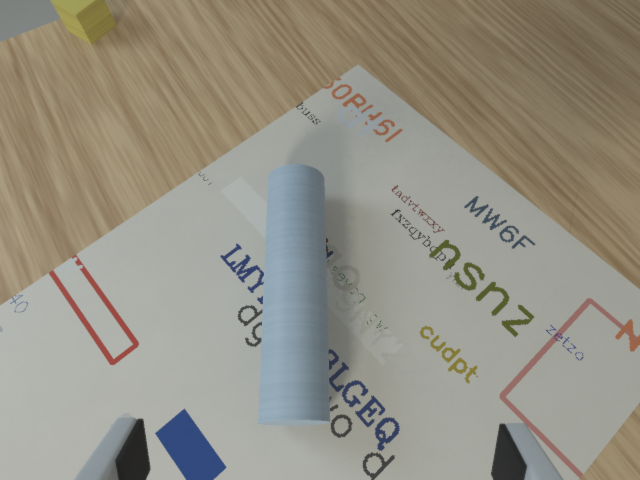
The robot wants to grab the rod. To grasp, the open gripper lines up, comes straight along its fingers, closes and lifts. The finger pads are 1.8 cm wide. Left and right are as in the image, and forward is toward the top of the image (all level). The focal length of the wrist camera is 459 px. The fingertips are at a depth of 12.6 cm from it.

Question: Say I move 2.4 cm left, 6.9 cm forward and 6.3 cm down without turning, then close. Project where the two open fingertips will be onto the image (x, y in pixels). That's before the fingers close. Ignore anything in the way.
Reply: (166, 285) and (371, 288)

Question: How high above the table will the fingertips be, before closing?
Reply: 3.7 cm

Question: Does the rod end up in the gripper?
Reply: No
